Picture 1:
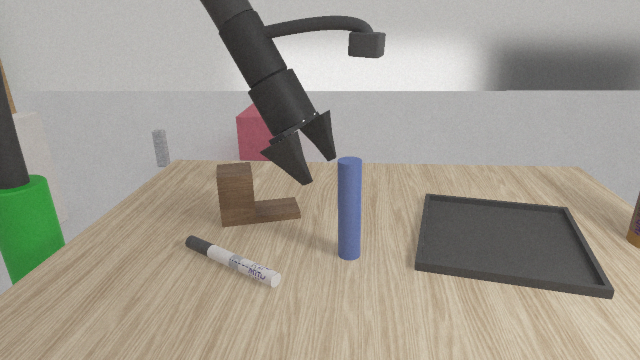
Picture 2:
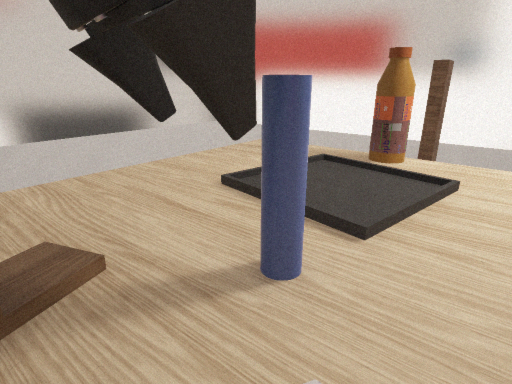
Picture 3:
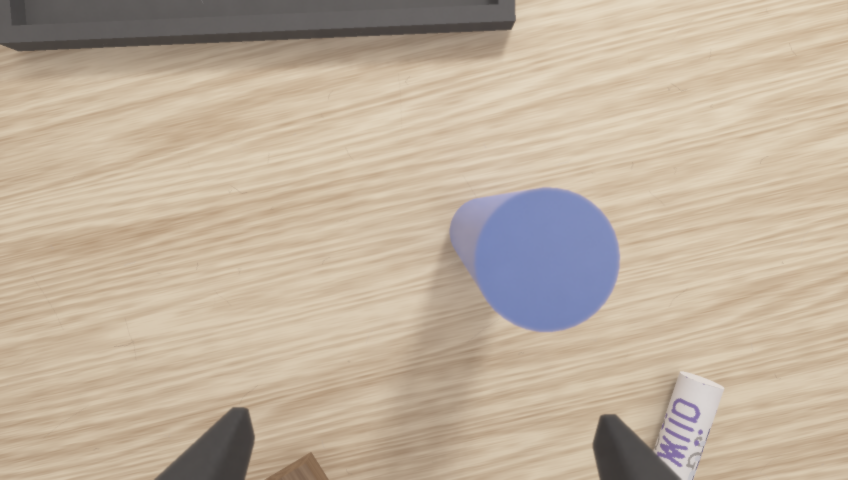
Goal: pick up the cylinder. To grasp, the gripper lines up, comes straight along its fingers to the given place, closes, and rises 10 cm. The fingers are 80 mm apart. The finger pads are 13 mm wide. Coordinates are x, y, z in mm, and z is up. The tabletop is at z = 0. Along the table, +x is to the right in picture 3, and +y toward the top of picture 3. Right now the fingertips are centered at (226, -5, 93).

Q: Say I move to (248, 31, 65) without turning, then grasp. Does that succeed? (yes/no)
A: yes
